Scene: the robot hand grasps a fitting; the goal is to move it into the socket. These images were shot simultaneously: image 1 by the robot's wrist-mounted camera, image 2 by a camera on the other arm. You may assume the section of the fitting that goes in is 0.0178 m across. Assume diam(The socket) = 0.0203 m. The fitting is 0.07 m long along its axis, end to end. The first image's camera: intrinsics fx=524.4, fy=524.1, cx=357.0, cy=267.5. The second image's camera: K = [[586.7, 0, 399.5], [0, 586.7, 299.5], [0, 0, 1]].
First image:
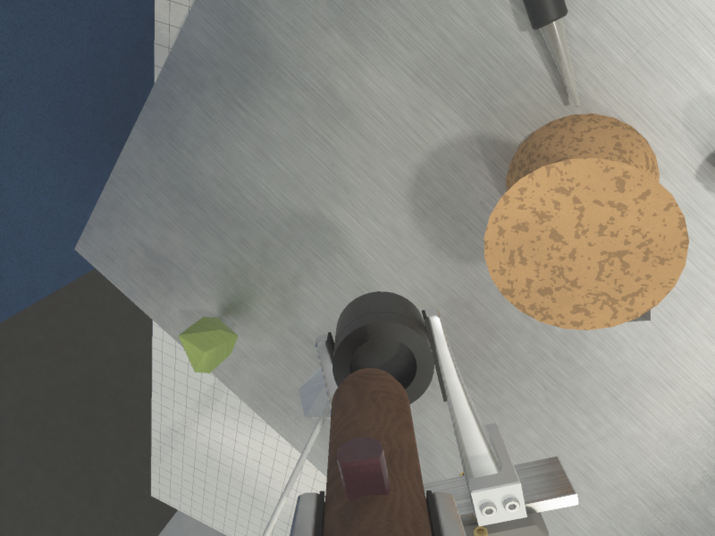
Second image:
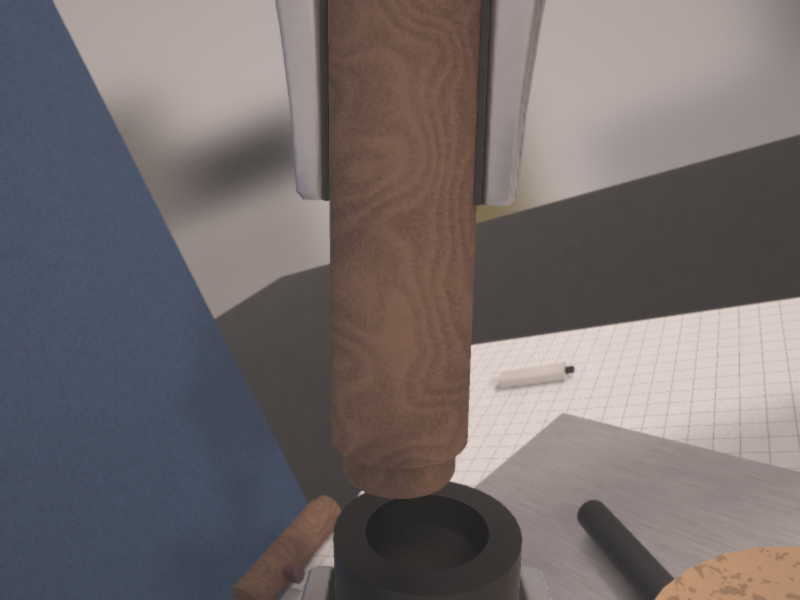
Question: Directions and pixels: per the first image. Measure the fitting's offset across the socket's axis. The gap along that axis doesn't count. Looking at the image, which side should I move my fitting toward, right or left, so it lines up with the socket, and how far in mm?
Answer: Right, 4.3 mm
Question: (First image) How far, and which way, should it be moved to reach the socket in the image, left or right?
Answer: 4.3 mm right
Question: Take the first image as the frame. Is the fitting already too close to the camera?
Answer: No
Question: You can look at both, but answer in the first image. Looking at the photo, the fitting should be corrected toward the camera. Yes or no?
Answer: Yes
